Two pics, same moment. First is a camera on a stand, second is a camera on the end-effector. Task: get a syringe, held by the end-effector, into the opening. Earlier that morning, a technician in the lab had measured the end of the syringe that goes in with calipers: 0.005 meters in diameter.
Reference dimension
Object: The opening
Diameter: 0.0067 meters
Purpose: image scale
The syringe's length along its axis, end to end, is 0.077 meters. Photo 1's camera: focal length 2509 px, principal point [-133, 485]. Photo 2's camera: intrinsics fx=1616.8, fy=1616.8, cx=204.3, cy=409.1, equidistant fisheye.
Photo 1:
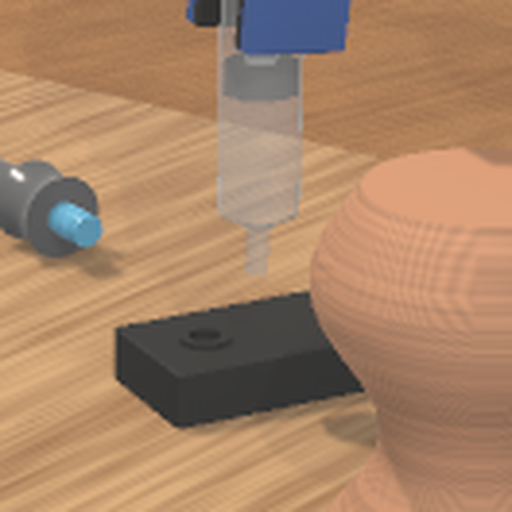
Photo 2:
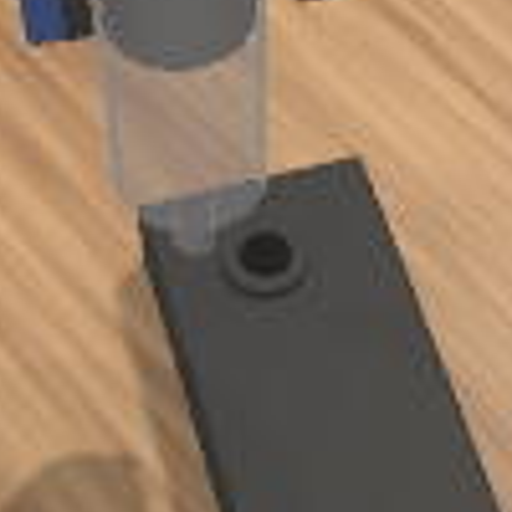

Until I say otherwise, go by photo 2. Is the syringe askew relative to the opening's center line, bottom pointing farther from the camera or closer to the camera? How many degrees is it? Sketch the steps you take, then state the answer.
If it were straight, the syringe would be seen about 34° from end-on
It's seen about 34° from end-on
Its rear end leans 34 - 34 = 0°
Answer: 0 degrees
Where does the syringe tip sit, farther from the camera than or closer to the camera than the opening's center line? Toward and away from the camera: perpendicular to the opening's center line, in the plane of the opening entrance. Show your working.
Photo 2: bottom at [195, 240], opening at [265, 254]
Photo 1: bottom at [257, 272], opening at [204, 334]
Let g be the gap along the axis, d the offset away from photo 2's camera, and s the offset to the right in photo 2
s ≈ -8.1 mm
In photo 2 it looks 1.5 mm out along the axis: 0.55 g + 0.83 d + 0.03 s = 1.5
In photo 1 it looks 12.7 mm out along the axis: 0.93 g - 0.09 d + 0.37 s = 12.7
Solving: g = 16.1 mm, d = -8.5 mm
Answer: Closer
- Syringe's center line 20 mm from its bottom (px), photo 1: [259, 177]
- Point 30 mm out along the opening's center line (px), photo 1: [206, 197]
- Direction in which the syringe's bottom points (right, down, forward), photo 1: [0.05, 0.90, 0.43]
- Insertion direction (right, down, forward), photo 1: [0.05, 0.90, 0.43]
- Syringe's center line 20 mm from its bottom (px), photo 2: [187, 129]
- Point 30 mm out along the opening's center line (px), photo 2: [264, 99]
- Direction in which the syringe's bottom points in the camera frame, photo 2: [0.04, 0.47, 0.88]
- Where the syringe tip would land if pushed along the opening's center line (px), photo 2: [200, 316]
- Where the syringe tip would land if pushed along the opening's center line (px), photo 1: [255, 345]
